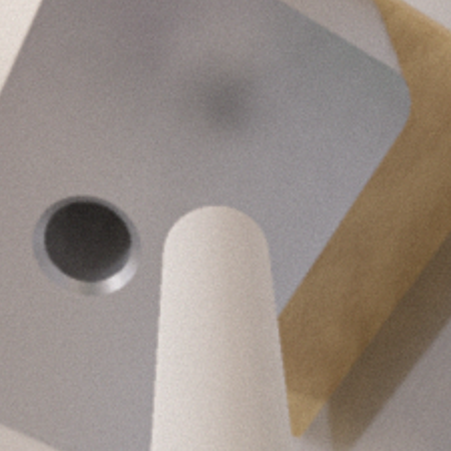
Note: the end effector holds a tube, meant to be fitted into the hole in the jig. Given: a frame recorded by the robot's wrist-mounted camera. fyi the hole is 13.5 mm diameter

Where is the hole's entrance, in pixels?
(86, 246)
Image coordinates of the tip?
(216, 255)
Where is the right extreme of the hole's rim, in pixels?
(130, 255)
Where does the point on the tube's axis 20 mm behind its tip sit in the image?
(218, 330)
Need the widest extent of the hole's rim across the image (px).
90
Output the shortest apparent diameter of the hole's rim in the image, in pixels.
80
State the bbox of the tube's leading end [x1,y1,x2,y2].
[164, 206, 268, 303]
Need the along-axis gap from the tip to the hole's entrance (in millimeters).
28.9
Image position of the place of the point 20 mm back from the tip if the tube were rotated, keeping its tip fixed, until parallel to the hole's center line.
(212, 334)
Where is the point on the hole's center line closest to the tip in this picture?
(61, 341)
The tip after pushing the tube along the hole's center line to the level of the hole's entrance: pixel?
(220, 169)
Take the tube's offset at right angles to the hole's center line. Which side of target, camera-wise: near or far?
Near.
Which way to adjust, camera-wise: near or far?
Far.
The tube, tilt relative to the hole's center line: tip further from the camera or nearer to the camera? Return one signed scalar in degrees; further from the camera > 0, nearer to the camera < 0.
2
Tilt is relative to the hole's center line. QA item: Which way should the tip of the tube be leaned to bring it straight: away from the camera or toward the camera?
The tip should be leaned 2° toward the camera.
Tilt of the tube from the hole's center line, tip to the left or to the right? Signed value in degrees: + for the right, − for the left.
-2
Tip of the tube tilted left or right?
Left
